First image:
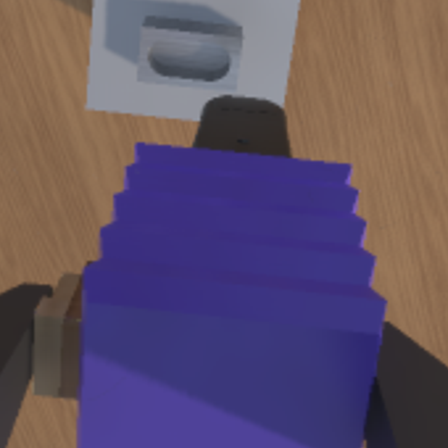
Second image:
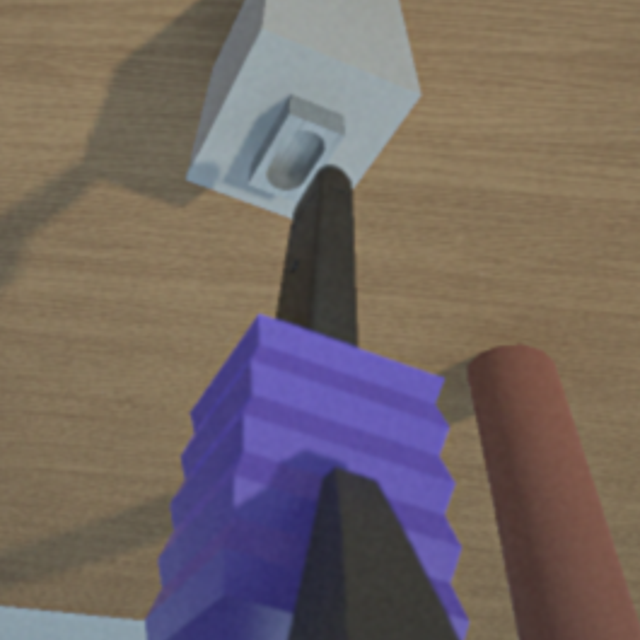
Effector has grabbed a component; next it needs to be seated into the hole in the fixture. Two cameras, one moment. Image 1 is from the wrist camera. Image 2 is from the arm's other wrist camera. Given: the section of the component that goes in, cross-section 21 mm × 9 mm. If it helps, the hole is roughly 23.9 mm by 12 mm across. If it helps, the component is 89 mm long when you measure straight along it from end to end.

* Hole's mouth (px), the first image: [189, 60]
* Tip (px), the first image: [244, 109]
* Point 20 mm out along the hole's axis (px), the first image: [184, 90]
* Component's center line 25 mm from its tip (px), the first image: [240, 159]
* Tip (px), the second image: [322, 186]
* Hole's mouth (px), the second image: [295, 161]
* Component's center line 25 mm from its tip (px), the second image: [316, 270]
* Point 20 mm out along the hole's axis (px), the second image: [293, 211]
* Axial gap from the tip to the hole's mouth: 25 mm
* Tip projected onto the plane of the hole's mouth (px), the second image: [321, 123]
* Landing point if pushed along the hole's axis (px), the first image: [243, 68]
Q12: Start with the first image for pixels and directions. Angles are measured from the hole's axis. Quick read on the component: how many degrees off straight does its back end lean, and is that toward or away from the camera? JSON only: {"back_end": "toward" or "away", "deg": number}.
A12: {"back_end": "toward", "deg": 2.5}
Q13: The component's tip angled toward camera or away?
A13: away
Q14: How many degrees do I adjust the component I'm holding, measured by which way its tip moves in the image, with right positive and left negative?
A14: -3.0°
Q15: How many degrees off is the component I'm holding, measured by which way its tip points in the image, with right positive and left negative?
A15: 3.0°
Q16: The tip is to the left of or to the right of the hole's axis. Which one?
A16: Right
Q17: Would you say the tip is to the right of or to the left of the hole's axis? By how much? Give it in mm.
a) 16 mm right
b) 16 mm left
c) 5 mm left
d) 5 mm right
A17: a
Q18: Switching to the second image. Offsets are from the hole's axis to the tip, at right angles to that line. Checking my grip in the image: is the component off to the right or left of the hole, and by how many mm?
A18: Right, 7 mm
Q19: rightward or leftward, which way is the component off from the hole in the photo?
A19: rightward
